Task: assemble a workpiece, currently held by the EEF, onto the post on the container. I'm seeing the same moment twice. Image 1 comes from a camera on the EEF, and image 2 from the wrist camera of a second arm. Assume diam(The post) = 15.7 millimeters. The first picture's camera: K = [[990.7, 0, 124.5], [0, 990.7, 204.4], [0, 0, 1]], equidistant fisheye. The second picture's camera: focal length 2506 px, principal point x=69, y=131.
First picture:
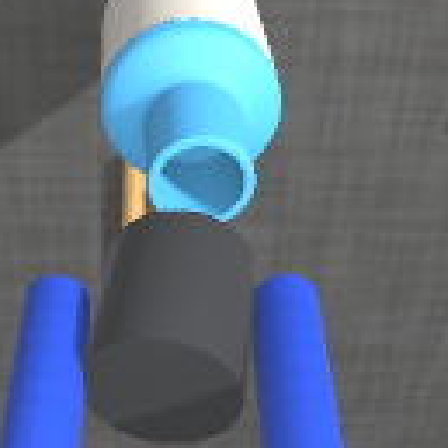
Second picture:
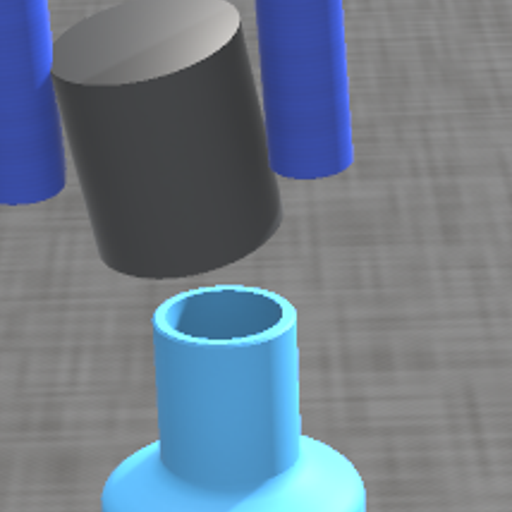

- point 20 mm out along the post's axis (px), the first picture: x=211, y=271
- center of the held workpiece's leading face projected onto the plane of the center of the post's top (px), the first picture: x=179, y=212
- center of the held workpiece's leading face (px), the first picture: x=183, y=264
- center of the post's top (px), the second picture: x=223, y=314
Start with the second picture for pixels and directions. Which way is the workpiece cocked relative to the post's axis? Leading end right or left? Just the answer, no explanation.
right
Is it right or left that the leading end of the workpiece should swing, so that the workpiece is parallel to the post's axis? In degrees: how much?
left, 10°
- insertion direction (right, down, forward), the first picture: [-0.01, -0.57, 0.82]
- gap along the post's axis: 12.3 mm
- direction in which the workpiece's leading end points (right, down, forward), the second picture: [0.24, 0.87, 0.43]
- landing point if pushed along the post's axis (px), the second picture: x=195, y=334
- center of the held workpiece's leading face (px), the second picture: x=190, y=229
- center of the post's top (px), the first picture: x=201, y=184
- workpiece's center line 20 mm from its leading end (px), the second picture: x=148, y=62
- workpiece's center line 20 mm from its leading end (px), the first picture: x=164, y=376
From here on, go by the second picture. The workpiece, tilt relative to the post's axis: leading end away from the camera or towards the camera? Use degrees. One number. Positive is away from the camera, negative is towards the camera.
6
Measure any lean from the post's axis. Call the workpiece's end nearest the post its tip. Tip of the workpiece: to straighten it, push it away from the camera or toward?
Toward
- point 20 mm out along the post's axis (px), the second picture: x=215, y=143
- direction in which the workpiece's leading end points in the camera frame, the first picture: [0.16, -0.65, 0.74]
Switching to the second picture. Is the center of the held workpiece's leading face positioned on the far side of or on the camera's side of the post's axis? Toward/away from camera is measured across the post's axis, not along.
camera's side
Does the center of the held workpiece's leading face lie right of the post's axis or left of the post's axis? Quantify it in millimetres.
left, 3.1 mm
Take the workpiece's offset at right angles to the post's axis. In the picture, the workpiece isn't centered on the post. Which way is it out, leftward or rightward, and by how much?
Leftward, 3.1 mm
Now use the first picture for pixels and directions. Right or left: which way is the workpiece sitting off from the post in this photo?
left
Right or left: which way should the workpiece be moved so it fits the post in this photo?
right
